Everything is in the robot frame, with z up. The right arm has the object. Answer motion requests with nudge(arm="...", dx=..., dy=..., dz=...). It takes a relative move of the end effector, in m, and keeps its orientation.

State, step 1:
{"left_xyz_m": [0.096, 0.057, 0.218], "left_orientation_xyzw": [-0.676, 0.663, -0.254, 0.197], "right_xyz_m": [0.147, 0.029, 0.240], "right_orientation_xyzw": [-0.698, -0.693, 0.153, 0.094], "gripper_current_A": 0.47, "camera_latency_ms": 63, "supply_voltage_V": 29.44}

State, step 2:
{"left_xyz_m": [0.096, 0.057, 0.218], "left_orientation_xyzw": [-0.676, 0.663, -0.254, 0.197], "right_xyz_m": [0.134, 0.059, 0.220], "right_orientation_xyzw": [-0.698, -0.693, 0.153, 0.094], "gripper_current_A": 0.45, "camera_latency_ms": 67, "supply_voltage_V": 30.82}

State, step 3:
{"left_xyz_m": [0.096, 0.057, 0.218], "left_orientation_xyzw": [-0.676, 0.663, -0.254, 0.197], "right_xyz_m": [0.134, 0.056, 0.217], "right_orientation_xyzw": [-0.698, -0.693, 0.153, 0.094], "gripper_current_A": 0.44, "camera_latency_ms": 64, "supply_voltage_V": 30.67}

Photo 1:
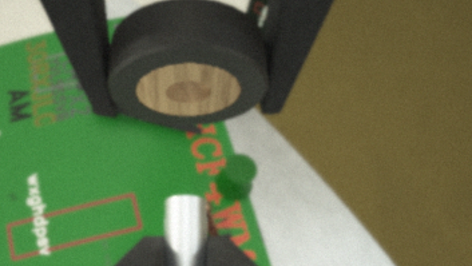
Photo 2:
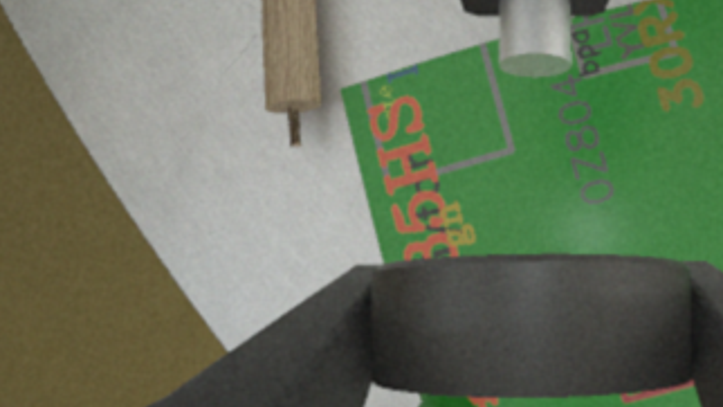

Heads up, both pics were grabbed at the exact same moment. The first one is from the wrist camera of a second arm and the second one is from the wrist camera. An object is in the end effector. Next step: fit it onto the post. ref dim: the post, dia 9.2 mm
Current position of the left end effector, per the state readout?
[0.096, 0.057, 0.218]
